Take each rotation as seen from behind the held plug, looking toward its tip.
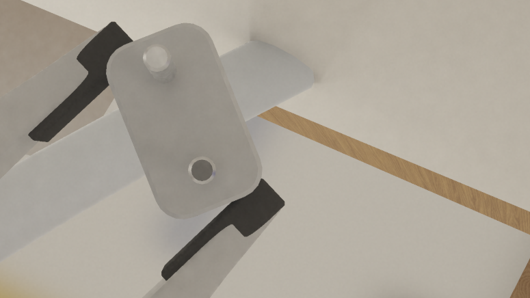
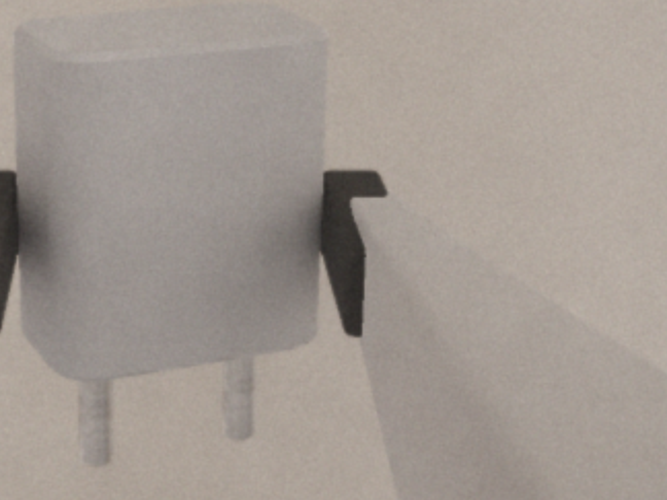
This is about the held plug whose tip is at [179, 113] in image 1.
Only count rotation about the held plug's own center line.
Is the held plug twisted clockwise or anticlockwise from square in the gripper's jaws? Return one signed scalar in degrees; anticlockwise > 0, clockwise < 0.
21.5
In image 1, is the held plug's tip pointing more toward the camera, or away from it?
toward
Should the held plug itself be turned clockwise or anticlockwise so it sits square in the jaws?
clockwise
